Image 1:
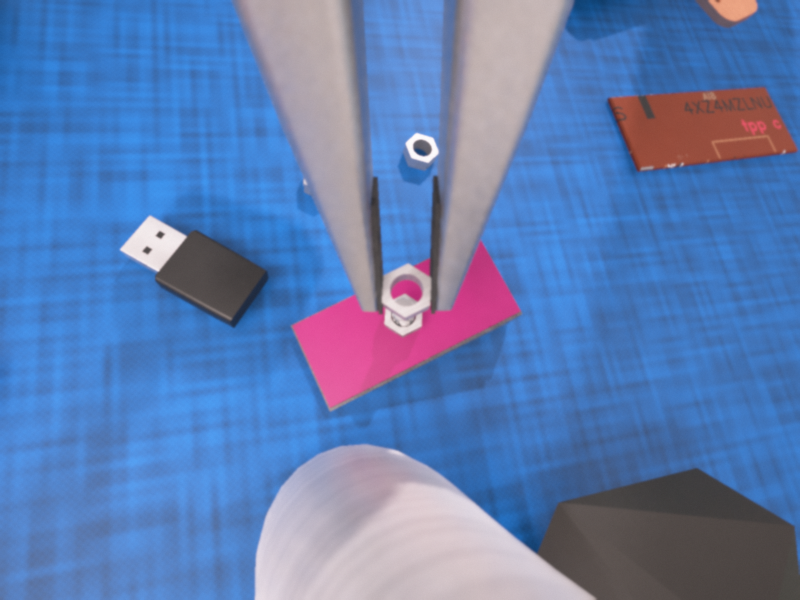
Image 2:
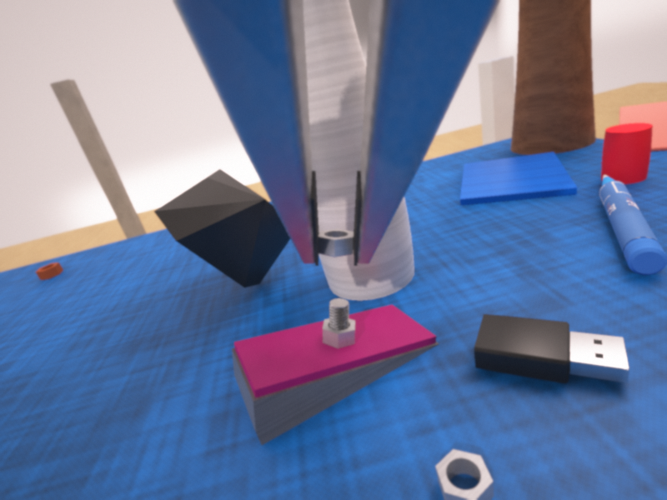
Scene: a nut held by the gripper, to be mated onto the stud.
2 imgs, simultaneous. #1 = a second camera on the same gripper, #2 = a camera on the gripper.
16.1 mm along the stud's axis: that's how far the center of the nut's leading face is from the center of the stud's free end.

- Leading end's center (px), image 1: (406, 295)
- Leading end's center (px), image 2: (336, 251)
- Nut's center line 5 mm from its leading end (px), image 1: (406, 290)
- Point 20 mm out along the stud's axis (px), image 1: (402, 291)
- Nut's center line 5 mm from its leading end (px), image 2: (336, 234)
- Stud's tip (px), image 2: (339, 302)
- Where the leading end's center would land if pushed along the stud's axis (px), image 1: (406, 309)
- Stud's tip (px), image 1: (403, 309)
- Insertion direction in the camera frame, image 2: [0.00, 0.95, 0.32]
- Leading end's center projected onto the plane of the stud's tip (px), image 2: (336, 302)
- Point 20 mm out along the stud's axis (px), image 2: (339, 238)
